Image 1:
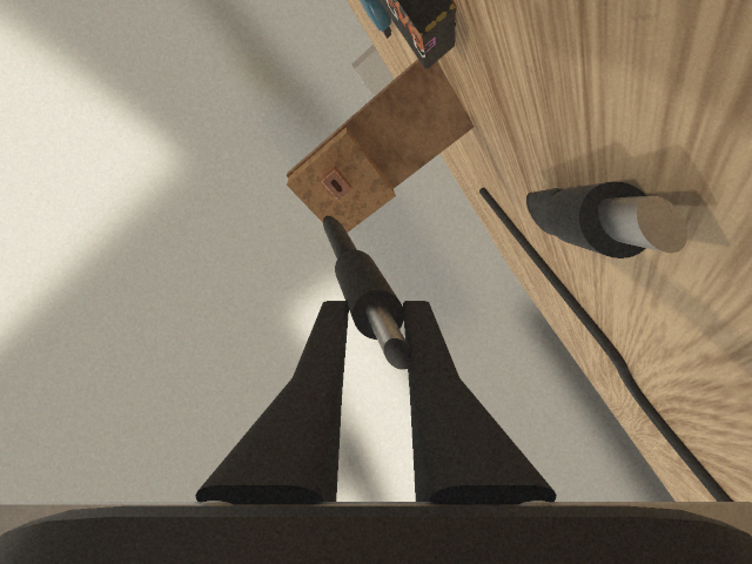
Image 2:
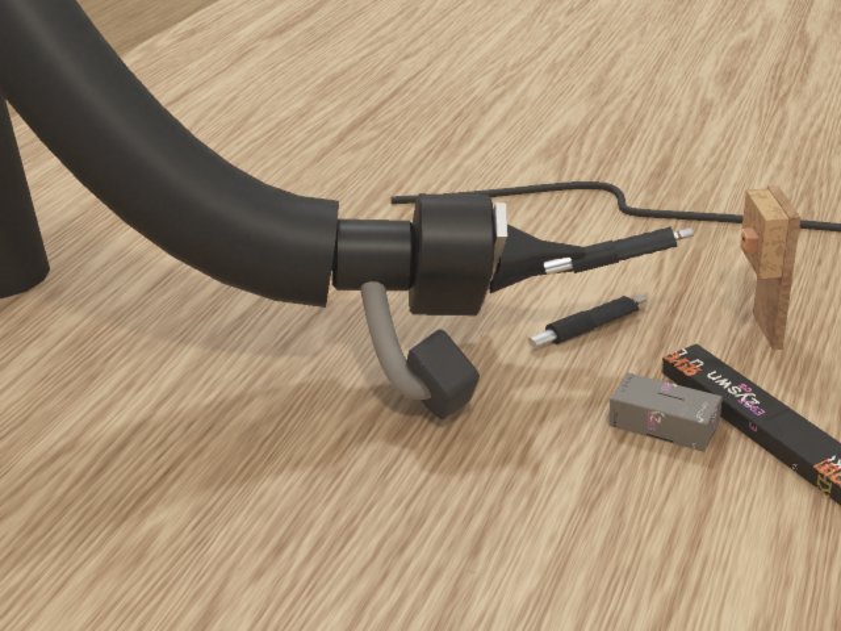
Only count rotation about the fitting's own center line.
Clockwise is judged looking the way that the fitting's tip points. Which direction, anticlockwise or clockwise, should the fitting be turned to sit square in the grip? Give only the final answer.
Clockwise
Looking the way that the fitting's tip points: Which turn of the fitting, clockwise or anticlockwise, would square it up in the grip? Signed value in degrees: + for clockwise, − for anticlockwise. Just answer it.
+29
